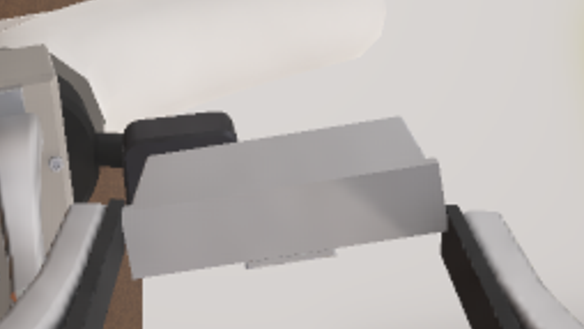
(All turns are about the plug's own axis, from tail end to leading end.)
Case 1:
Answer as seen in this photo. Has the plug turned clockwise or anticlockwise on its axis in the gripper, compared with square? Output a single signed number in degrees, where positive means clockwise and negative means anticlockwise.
-10

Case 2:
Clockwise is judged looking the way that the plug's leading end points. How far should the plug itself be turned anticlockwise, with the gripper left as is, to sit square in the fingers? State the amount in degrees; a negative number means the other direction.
-10

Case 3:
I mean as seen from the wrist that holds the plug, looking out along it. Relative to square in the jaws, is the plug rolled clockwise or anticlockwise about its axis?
Anticlockwise

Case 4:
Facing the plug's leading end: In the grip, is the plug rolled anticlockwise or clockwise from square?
Clockwise
